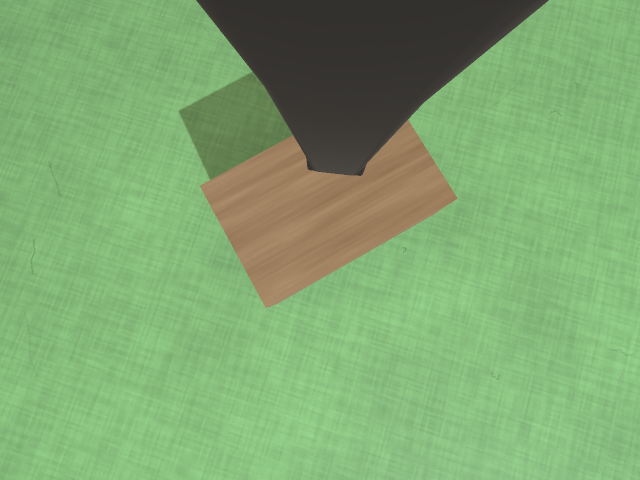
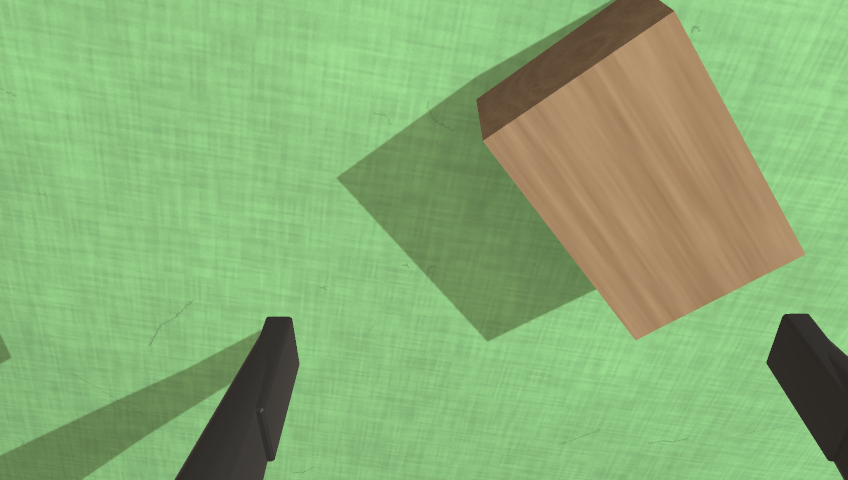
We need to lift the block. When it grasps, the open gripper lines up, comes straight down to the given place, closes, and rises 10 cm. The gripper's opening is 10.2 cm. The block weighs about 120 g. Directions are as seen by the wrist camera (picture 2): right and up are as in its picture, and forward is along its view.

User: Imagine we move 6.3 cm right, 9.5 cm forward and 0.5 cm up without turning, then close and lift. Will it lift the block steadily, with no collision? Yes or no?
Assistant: No

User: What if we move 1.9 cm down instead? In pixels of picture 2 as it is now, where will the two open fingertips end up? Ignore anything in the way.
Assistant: (296, 428) and (773, 427)

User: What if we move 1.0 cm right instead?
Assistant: (341, 340) and (819, 338)
